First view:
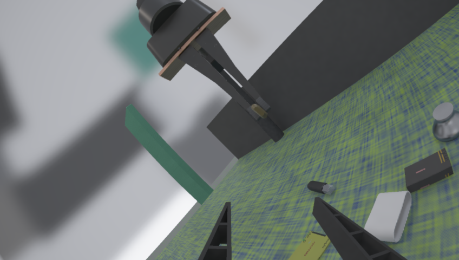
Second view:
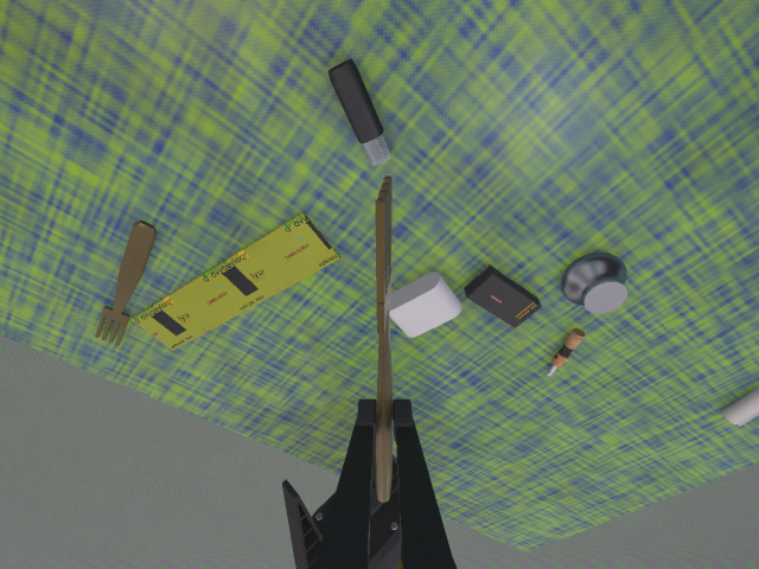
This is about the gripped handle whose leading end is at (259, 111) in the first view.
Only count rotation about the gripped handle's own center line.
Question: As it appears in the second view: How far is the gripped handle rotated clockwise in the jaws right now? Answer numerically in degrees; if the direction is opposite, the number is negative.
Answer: +7
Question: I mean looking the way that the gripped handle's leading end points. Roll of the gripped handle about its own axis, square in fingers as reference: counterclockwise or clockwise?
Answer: Clockwise
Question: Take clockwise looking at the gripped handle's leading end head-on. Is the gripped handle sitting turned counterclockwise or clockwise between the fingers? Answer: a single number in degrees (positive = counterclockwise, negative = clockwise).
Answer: +7
